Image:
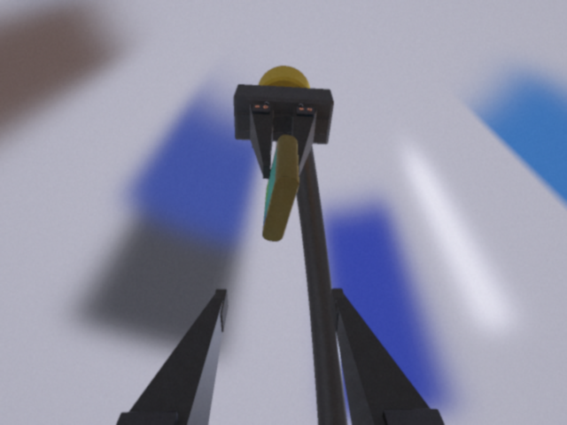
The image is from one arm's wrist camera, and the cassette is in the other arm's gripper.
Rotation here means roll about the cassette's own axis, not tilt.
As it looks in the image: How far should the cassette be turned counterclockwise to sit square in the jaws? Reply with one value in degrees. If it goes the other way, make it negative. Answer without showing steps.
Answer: 10

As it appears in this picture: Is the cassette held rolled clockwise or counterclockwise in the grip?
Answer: Clockwise
